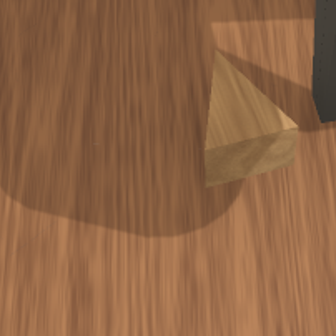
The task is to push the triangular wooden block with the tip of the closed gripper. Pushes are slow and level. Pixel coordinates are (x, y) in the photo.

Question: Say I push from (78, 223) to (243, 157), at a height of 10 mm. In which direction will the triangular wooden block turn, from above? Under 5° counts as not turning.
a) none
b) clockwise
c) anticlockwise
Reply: c
